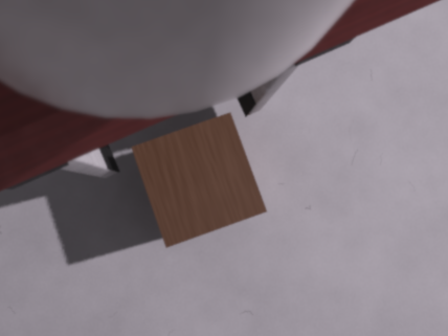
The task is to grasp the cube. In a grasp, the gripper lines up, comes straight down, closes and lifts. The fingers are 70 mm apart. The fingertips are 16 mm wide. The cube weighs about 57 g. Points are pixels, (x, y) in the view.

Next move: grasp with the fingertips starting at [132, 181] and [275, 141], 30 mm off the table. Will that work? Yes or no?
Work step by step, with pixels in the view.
Way in: clear.
The fingers overlap it by 15 mm from their tips.
Width at the pads: 44 mm
Once gripped, the pads press on it head-on.
Weight: about 57 g
Center of mass: [197, 181], 8 mm horizontally from the middle of where it's gripped
The pads can hold that.
Answer: Yes
